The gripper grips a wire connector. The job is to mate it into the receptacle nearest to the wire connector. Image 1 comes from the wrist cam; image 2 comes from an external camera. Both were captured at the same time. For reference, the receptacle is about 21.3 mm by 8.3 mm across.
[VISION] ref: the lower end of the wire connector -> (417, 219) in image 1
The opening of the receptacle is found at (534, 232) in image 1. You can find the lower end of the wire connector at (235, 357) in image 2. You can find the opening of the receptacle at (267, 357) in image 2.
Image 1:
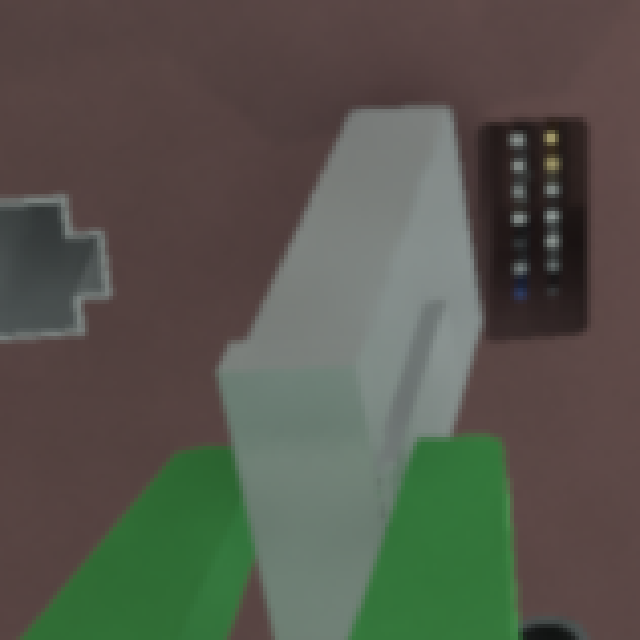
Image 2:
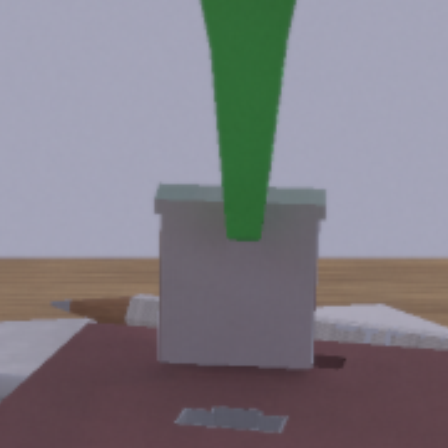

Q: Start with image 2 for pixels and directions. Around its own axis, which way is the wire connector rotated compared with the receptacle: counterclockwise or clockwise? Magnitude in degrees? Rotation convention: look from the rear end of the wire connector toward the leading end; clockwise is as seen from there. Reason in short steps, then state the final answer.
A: Across its leading end, its midline runs from (159, 354) to (312, 361)
Matched to the receptacle, that would run from (160, 352) to (312, 363)
So it's rolled about 5° counterclockwise
Answer: 5° counterclockwise

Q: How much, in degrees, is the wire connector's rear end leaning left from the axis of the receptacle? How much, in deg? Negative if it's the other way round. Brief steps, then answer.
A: Leading end at (235, 357)
10 mm back along its center line: (238, 286)
If it were straight, that would be at (240, 284)
The difference has a component of 1.7 px left
At about 7.57 px/mm, that's 1.7 / 7.57 = 0.2 mm
Its rear end leans asin(0.2 / 10) = 1° that way, so its leading end points right
Answer: +1

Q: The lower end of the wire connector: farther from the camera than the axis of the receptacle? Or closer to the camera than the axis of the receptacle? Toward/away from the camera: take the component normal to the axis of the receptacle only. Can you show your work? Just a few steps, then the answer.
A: Image 2: leading end at (235, 357), receptacle at (267, 357)
Image 1: leading end at (417, 219), receptacle at (534, 232)
Let g be the gap along the axis, d the offset away from image 2's camera, and s the offset to the right in image 2
s ≈ -4.2 mm
In image 2 it looks -0.4 mm out along the axis: 0.98 g + 0.21 d = -0.4
In image 1 it looks -8.6 mm across the axis (right is positive): 0.98 d + 0.18 s = -8.6
Solving: g = 1.3 mm, d = -8.0 mm
Answer: closer

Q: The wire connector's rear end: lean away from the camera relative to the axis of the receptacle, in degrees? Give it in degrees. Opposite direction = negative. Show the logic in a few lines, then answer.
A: If it were straight, the wire connector would be seen about 78° from end-on
It's seen about 70° from end-on
Its rear end leans 78 - 70 = 8° closer to the camera, so its leading end points farther from the camera
Answer: -8

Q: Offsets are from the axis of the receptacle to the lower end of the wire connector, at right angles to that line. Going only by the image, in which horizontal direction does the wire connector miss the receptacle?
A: Leftward
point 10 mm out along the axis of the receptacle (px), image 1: (525, 342)
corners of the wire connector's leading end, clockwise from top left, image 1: (348, 108), (451, 103), (483, 324), (386, 329)
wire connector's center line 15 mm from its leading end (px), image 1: (354, 398)
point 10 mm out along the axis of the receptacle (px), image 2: (271, 285)
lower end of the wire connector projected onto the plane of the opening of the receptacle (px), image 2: (235, 367)
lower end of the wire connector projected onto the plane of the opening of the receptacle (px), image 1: (420, 205)
